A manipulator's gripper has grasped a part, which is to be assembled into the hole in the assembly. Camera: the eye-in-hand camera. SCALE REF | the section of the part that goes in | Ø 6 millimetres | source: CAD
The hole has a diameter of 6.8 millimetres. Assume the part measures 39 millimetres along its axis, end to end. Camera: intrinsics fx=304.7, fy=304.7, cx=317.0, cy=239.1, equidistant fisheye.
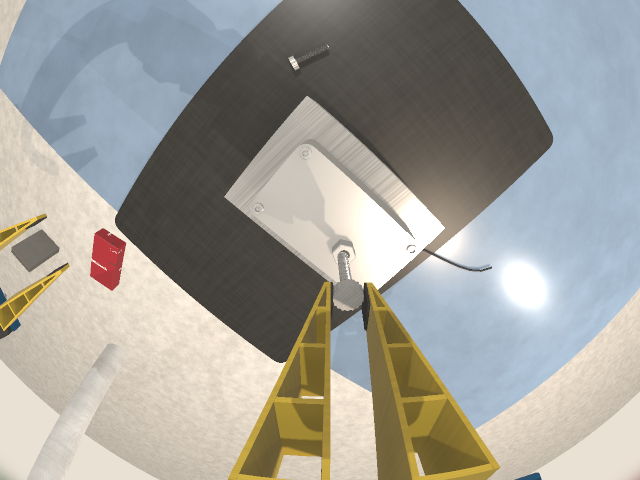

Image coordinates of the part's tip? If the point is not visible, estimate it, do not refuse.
x=342, y=256
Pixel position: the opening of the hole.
x=343, y=255
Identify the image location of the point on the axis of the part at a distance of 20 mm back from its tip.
x=345, y=275
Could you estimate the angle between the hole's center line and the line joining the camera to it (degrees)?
26 degrees
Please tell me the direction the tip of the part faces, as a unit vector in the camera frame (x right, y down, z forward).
[0.00, -0.44, 0.90]
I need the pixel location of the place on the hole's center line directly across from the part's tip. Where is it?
x=344, y=261
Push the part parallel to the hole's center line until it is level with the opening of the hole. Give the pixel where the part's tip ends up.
x=342, y=250
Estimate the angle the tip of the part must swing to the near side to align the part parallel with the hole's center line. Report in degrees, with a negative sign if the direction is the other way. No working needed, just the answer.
-3
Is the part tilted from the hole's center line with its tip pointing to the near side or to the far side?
near side
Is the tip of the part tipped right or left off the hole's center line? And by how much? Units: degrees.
left, 3 degrees
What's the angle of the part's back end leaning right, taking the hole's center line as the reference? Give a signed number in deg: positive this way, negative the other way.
+3
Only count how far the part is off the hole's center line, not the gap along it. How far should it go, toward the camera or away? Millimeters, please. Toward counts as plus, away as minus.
-3.6 mm
